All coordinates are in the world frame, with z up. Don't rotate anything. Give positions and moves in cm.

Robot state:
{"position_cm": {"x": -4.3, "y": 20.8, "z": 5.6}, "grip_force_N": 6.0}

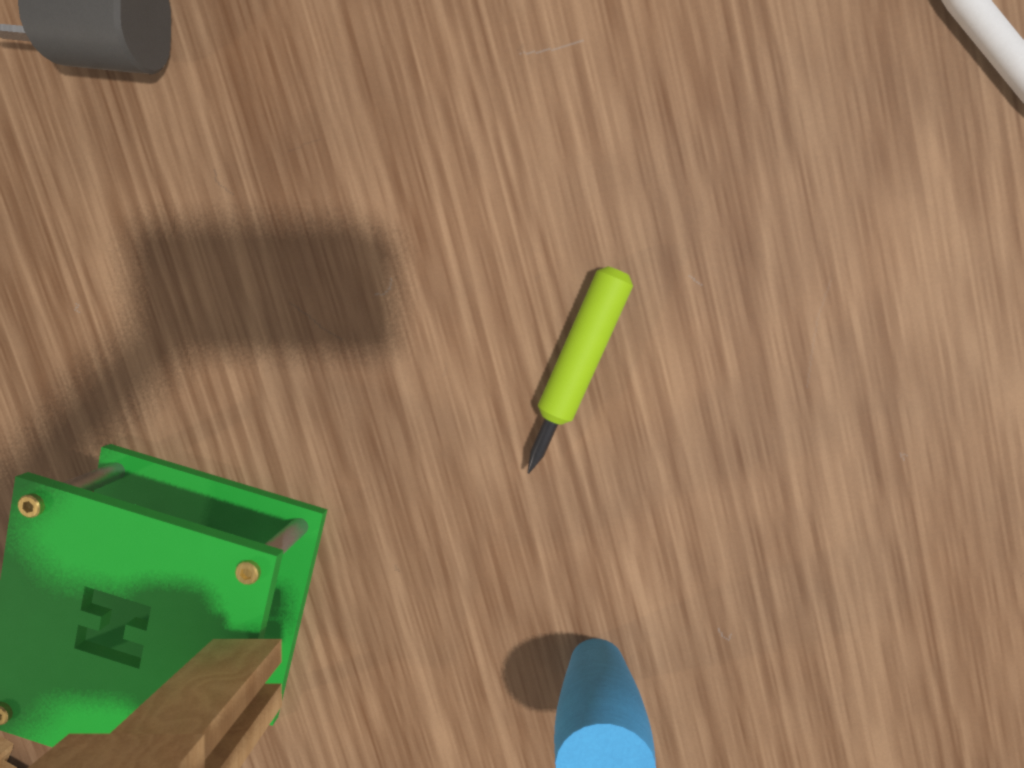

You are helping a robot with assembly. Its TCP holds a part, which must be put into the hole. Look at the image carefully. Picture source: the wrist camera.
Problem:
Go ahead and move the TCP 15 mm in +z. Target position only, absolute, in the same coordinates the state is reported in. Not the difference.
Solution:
{"x": -4.3, "y": 20.8, "z": 7.1}

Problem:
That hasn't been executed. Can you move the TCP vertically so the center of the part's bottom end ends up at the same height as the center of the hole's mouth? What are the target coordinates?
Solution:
{"x": -4.3, "y": 20.8, "z": 5.2}
